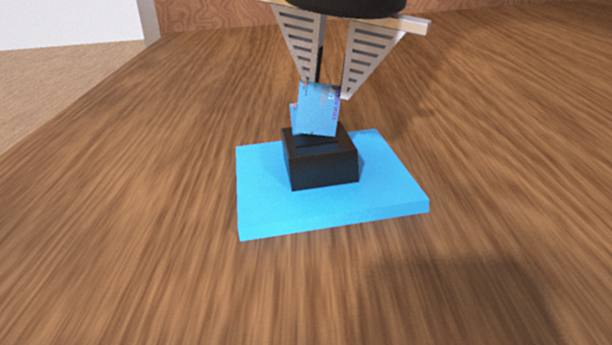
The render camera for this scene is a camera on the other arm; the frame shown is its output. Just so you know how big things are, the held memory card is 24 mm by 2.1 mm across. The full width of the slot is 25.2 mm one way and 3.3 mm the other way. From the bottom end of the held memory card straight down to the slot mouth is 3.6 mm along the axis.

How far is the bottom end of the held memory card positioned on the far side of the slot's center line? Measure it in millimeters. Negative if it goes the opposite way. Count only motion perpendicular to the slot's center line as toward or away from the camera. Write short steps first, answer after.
Leading end at [314, 133], slot at [317, 144]
Gap along the axis ≈ 3.6 mm
Pushed straight in, it lands at [315, 139]
Its miss has a component of 5.1 px to the far side
Scale that way ≈ 0.65 px/mm
Offset = 5.1 / 0.65 = 7.8 mm
So: 7.8
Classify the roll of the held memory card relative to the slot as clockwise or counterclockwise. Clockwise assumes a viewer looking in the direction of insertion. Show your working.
Across its leading end, its midline runs from [294, 131] to [334, 136]
Matched to the slot, that would run from [294, 133] to [334, 134]
So it's rolled about 9° clockwise
So: clockwise
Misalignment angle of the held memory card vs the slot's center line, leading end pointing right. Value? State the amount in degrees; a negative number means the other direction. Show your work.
Leading end at [314, 133]
30 mm back along its center line: [320, 86]
If it were straight, that would be at [310, 85]
The difference has a component of 9.9 px right
At about 1.75 px/mm, that's 9.9 / 1.75 = 5.7 mm
Its rear end leans asin(5.7 / 30) = 11° that way, so its leading end points left
So: -11
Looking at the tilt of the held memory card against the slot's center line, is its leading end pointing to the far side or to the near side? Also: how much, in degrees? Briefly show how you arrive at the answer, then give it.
Leading end at [314, 133]
30 mm back along its center line: [320, 86]
If it were straight, that would be at [310, 85]
The difference has a component of 1.3 px to the near side
At about 0.49 px/mm, that's 1.3 / 0.49 = 2.7 mm
Its rear end leans asin(2.7 / 30) = 5° that way, so its leading end points to the far side
So: far side, 5°
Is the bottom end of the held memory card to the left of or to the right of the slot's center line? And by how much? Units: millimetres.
left, 0.9 mm
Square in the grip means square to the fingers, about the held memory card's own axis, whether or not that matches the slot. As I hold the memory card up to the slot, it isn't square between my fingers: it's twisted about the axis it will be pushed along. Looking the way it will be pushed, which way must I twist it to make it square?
Clockwise
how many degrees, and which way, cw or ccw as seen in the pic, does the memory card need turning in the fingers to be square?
21° cw
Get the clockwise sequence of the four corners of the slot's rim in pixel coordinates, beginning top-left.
[295, 146], [337, 140], [339, 142], [296, 148]
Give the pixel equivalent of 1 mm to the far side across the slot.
0.7
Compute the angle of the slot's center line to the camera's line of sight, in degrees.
67°
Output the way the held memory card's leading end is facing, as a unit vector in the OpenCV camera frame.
[-0.12, 0.88, 0.46]
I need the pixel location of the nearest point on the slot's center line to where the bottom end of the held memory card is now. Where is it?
[316, 138]
